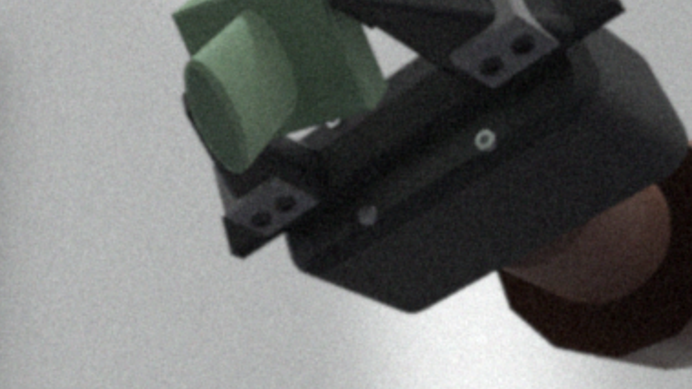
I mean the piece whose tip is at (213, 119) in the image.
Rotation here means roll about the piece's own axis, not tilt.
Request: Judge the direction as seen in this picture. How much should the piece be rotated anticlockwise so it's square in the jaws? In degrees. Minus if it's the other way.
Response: 17.3
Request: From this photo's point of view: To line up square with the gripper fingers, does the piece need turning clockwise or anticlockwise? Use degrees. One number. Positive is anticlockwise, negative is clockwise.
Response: 17.3
